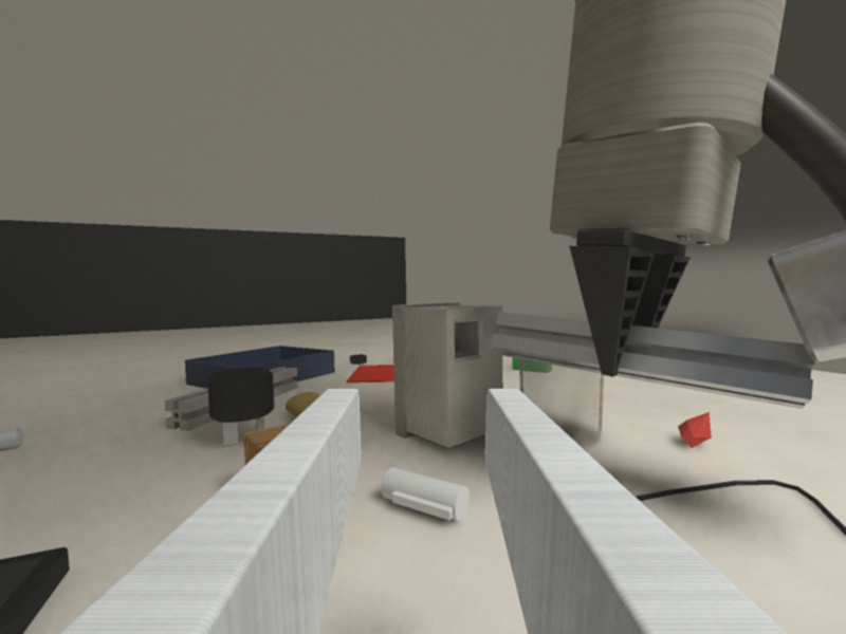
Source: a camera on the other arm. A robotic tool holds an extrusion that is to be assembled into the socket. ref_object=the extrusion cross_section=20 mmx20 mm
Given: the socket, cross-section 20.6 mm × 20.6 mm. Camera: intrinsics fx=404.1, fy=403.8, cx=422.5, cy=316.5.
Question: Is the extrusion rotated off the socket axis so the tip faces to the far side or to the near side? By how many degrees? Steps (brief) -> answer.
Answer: Tip at (501, 334)
50 mm back along its center line: (595, 347)
If it were straight, that would be at (587, 341)
The difference has a component of 11.0 px to the far side
At about 1.03 px/mm, that's 11.0 / 1.03 = 10.7 mm
Its rear end leans asin(10.7 / 50) = 12° that way, so its tip points to the near side
=> 12 degrees to the near side
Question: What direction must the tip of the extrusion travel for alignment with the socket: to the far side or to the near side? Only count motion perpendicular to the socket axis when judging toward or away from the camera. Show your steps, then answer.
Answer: Tip at (501, 334), socket at (469, 339)
Gap along the axis ≈ 17.4 mm
Pushed straight in, it lands at (478, 332)
Its miss has a component of 8.5 px to the far side
Scale that way ≈ 1.16 px/mm
Offset = 8.5 / 1.16 = 7.3 mm
=> Near side
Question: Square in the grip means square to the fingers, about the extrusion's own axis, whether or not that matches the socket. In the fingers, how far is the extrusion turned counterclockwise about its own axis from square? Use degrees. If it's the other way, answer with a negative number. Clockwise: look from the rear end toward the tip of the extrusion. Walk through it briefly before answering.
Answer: Across its tip, its midline runs from (497, 351) to (506, 317)
Square in the fingers, that would run from (500, 351) to (503, 316)
So it's rolled about 24° clockwise
=> -24
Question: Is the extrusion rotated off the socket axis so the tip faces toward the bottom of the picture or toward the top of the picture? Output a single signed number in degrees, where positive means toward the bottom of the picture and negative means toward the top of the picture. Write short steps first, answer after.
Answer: Tip at (501, 334)
50 mm back along its center line: (595, 347)
If it were straight, that would be at (587, 341)
The difference has a component of 5.0 px toward the bottom of the picture
At about 2.1 px/mm, that's 5.0 / 2.1 = 2.4 mm
Its rear end leans asin(2.4 / 50) = 3° that way, so its tip points toward the top of the picture
=> -3
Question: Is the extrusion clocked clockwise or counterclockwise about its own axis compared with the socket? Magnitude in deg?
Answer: 24 degrees clockwise
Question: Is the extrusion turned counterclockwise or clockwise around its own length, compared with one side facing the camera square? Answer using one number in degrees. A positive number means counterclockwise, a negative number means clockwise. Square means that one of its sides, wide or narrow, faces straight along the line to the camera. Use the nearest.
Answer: -14
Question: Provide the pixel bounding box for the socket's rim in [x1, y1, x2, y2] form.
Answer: [456, 320, 481, 359]
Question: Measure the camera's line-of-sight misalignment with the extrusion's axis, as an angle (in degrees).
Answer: 64
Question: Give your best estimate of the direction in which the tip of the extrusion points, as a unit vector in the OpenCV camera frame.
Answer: [-0.79, -0.10, 0.61]
